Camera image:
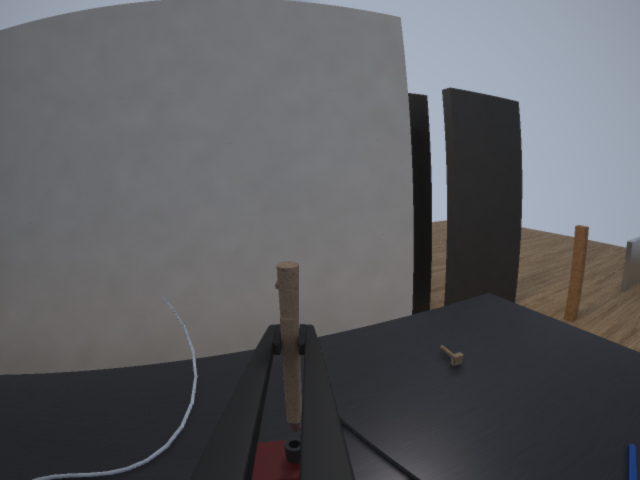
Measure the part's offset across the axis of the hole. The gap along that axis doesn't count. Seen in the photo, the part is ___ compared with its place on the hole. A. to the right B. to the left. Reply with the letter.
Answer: A
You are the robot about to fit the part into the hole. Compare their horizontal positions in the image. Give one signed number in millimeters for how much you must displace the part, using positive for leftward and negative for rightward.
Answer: +1.3 mm
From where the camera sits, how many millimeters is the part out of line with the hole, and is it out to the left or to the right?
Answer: 1.3 mm, to the right
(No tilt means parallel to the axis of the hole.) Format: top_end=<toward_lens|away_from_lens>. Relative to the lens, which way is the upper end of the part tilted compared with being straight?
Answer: top_end=toward_lens
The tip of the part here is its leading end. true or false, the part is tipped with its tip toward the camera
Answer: false
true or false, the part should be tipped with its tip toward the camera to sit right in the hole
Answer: true
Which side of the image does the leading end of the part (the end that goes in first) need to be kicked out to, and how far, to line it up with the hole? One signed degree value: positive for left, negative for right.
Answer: -2°
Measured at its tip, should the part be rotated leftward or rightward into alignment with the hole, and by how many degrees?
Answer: Rightward, 2°
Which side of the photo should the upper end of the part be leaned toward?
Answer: The left.
